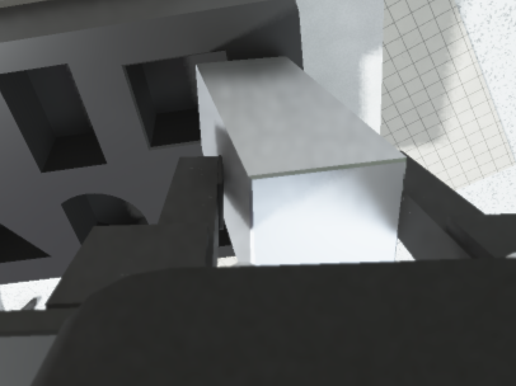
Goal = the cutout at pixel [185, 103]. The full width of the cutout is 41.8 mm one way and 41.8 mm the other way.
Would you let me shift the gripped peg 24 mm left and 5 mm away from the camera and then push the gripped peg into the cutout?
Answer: No. Tilt the gripped peg's back end 8° left and 14° away from the camera, pivoting on its tip. Roll it 8° counterclockwise, as seen from its back end. Then make that move, and push it straight in.
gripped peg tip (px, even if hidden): [242, 103]
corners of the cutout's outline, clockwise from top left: [124, 66], [225, 51], [240, 135], [150, 148]
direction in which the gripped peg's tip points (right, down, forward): [-0.18, -0.43, 0.89]
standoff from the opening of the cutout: 8 mm
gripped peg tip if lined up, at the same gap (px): [184, 112]
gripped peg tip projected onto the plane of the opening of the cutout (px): [241, 93]
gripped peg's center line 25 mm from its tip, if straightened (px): [244, 138]
